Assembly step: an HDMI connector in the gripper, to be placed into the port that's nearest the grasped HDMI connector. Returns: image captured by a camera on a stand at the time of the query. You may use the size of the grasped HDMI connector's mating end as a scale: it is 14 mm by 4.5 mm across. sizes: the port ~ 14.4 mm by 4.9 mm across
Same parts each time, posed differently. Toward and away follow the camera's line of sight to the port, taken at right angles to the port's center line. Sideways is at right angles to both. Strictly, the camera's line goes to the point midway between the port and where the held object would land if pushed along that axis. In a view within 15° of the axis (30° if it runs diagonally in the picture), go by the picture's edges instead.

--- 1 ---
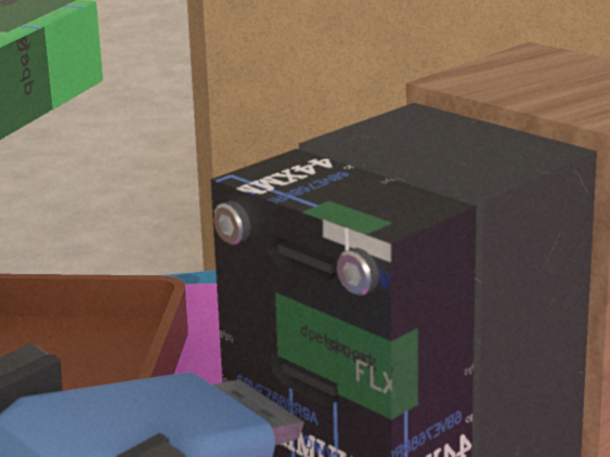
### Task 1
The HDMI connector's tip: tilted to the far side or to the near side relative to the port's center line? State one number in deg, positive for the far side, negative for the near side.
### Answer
12

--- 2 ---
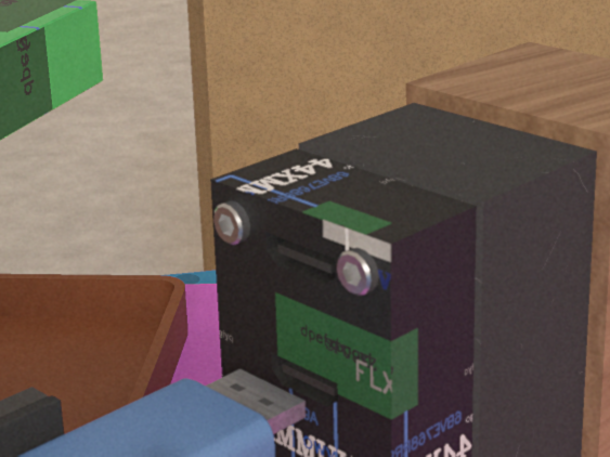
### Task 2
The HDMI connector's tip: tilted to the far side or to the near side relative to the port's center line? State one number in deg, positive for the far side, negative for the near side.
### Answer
0

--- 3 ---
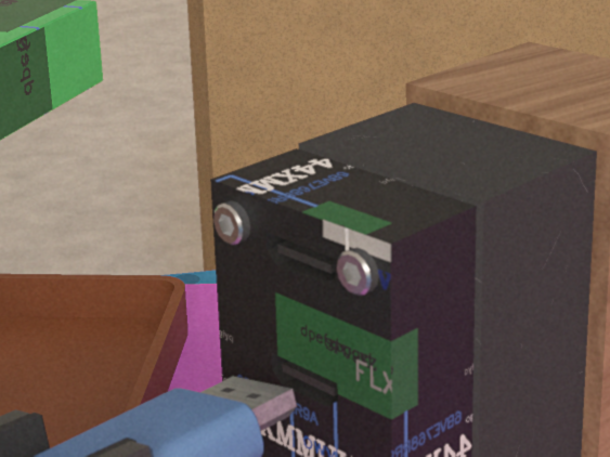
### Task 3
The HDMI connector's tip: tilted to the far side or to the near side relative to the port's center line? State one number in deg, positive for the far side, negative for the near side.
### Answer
-3

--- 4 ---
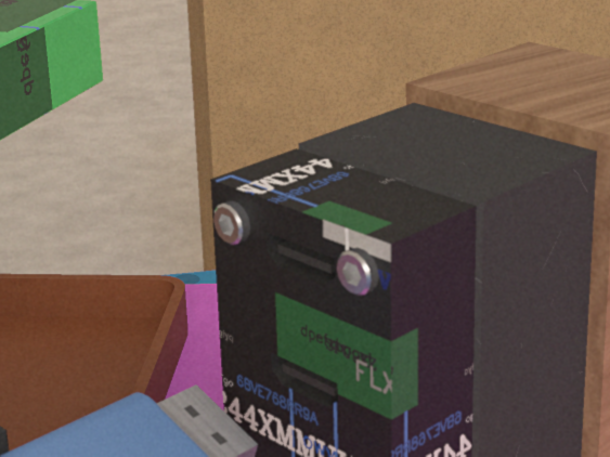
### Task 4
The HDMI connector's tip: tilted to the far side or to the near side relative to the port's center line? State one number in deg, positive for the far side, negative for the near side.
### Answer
0
